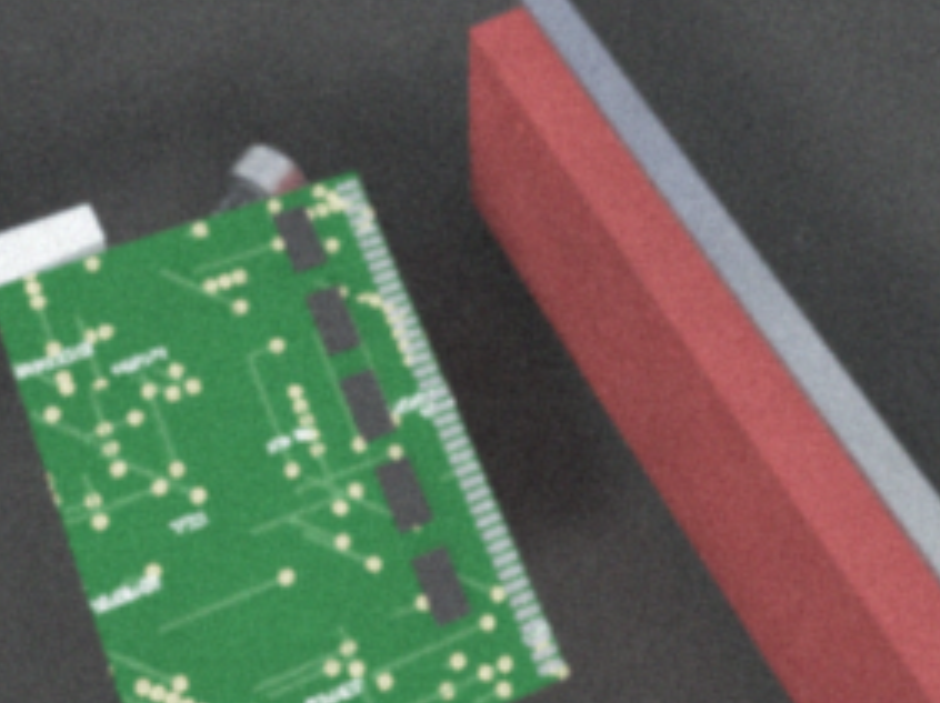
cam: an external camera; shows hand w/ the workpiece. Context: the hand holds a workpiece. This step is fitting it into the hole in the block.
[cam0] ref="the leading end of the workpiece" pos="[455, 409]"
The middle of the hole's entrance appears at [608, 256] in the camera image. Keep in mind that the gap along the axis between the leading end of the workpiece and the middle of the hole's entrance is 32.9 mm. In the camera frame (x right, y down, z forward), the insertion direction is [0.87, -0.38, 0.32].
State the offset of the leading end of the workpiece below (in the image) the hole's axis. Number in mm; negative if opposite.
10.5
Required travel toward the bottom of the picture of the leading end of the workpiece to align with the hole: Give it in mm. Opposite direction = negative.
-10.5
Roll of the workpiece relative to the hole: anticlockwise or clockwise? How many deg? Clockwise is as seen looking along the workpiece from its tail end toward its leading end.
Clockwise, 13.9°
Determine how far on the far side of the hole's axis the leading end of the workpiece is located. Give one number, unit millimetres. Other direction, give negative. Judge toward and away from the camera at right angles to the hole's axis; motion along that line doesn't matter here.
-0.7
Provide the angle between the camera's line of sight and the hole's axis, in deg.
72.0°
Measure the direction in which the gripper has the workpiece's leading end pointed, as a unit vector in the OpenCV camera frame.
[0.88, -0.26, 0.40]
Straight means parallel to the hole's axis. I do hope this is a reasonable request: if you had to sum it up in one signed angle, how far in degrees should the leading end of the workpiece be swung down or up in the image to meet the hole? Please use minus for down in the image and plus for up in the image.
+5.4°
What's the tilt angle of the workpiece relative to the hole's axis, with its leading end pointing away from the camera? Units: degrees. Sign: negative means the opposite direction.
6.3
